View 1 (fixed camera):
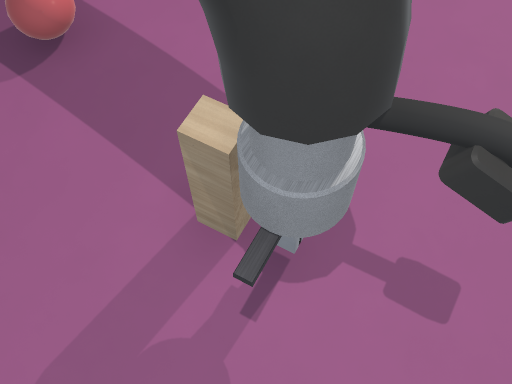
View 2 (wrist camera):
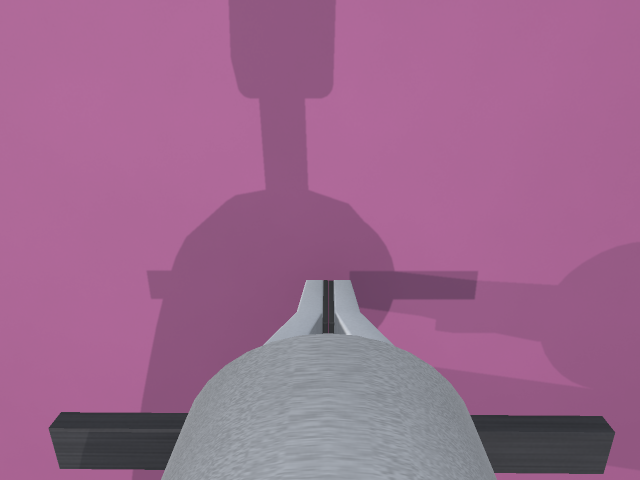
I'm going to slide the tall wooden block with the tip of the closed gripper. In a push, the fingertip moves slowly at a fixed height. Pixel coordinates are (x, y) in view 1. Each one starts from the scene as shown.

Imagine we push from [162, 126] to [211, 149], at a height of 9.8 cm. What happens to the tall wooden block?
It starts to tip over.

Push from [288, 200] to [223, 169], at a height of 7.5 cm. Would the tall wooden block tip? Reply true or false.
true
